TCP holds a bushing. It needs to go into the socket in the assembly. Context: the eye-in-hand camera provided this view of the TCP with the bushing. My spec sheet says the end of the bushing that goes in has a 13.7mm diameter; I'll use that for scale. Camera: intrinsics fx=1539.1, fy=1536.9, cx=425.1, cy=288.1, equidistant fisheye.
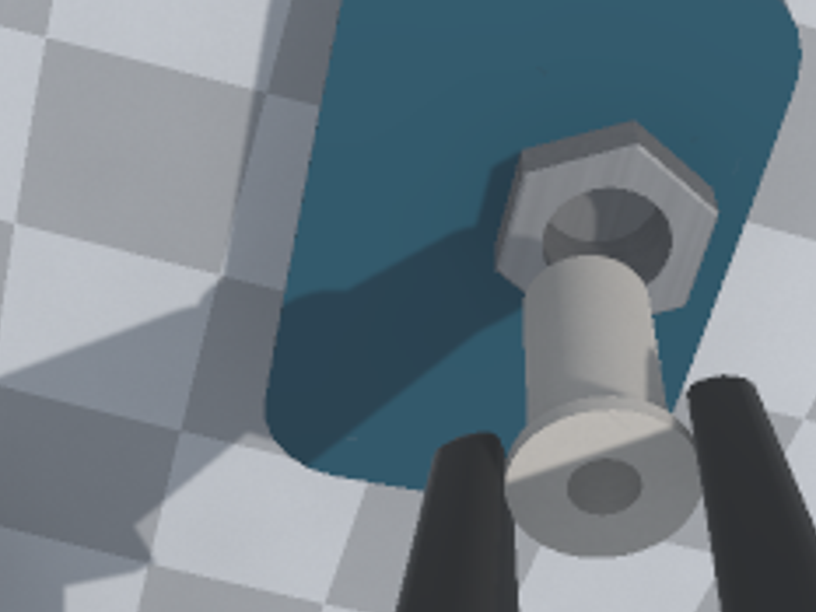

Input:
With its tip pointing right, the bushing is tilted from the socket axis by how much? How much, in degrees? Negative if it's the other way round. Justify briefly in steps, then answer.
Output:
Tip at [586, 308]
20 mm back along its center line: [598, 427]
If it were straight, that would be at [598, 427]
The difference has a component of 0.0 px left
At about 10.35 px/mm, that's 0.0 / 10.35 = 0.0 mm
Its tail end leans asin(0.0 / 20) = 0° that way
Final answer: 0
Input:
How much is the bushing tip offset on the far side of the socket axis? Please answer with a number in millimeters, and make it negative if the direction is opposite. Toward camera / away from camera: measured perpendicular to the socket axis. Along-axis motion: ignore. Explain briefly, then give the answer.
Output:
Tip at [586, 308], socket at [607, 243]
Gap along the axis ≈ 11.6 mm
Pushed straight in, it lands at [579, 249]
Its miss has a component of 2.4 px away from the camera
Scale that way ≈ 7.4 px/mm
Offset = 2.4 / 7.4 = 0.3 mm
Final answer: 0.3
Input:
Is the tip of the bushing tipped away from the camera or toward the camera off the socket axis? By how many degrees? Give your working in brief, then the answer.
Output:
If it were straight, the bushing would be seen about 35° from end-on
It's seen about 35° from end-on
Its tail end leans 35 - 35 = 0°
Final answer: 0 degrees
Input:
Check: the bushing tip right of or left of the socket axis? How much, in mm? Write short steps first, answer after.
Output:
Tip at [586, 308], socket at [607, 243]
Gap along the axis ≈ 11.6 mm
Pushed straight in, it lands at [579, 249]
Its miss has a component of 27.7 px left
Scale that way ≈ 8.83 px/mm
Offset = 27.7 / 8.83 = 3.1 mm
Final answer: 3.1 mm left
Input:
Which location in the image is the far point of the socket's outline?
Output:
[613, 297]
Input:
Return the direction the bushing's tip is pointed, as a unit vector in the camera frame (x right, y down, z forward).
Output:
[0.02, -0.57, 0.82]
